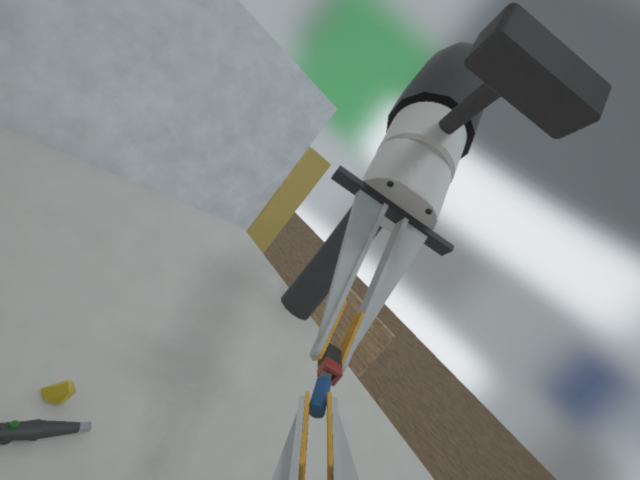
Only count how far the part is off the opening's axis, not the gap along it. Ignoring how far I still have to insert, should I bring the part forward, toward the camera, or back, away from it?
I should bring it back.
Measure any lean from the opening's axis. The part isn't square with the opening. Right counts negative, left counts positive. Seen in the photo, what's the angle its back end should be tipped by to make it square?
-7.7°
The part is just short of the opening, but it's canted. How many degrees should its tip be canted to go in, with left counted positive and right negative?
+7.7°
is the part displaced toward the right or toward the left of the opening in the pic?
toward the left
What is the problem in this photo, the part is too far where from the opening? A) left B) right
A
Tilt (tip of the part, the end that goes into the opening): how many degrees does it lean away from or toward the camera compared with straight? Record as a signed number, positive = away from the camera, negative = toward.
6.0°
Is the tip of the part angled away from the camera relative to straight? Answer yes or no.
yes
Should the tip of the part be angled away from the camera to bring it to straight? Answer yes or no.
no
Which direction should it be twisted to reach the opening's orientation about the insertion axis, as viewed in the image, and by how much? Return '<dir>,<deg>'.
clockwise,20.2
